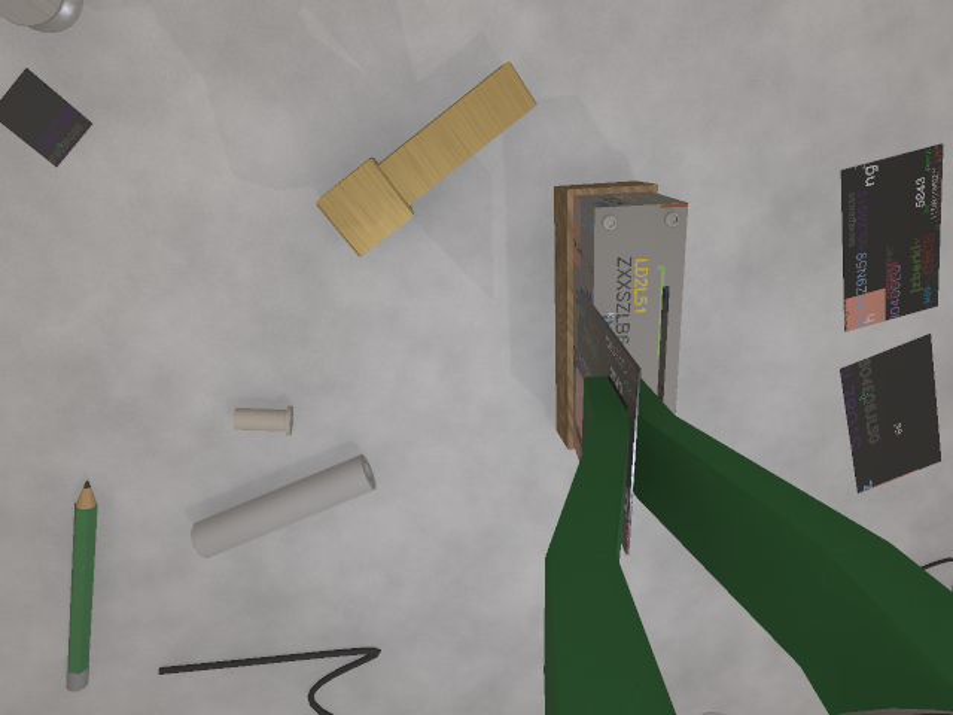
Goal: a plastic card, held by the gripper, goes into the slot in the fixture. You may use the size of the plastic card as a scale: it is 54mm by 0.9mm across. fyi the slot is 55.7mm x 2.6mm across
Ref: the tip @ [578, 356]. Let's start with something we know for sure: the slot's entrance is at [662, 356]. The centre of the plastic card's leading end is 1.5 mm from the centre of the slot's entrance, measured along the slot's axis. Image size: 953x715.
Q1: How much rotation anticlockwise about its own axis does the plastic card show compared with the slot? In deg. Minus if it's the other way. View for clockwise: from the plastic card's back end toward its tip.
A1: -1

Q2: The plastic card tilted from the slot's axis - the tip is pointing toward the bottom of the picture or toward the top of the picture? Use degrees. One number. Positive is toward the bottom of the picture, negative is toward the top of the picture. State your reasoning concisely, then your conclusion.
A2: Tip at [578, 356]
50 mm back along its center line: [604, 410]
If it were straight, that would be at [604, 410]
The difference has a component of 0.0 px toward the top of the picture
At about 2.95 px/mm, that's 0.0 / 2.95 = 0.0 mm
Its back end leans asin(0.0 / 50) = 0° that way
Answer: 0

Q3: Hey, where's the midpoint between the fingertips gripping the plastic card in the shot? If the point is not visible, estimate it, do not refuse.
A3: [610, 413]

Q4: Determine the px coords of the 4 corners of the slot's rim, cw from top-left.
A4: [662, 286], [669, 286], [662, 420], [656, 421]

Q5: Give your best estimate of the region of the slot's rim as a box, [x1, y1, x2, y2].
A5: [656, 286, 669, 421]

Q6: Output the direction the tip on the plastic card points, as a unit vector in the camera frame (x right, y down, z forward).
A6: [-0.01, -0.33, 0.94]

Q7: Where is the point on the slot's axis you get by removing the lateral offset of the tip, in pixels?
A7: [663, 357]

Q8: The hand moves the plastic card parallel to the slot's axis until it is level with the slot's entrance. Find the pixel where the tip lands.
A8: [577, 355]
